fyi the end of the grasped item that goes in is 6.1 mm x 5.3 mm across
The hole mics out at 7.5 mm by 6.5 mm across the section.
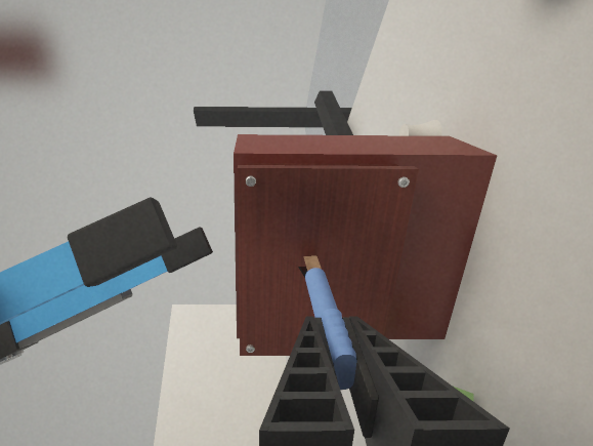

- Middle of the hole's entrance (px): [305, 270]
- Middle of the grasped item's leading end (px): [309, 259]
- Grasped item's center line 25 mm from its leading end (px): [320, 295]
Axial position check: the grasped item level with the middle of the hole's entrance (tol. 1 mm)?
Yes
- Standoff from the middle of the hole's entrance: 0.2 mm
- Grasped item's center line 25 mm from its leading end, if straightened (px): [320, 296]
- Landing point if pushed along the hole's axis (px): [309, 259]
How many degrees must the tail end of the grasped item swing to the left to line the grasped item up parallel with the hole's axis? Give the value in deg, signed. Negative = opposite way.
1
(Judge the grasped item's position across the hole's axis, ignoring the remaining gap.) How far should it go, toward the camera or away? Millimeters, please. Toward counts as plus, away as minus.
-5.5 mm
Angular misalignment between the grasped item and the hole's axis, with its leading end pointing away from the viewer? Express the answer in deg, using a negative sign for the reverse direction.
1
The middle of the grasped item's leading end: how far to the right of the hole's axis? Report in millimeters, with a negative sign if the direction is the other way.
3.2
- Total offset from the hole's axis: 6.3 mm
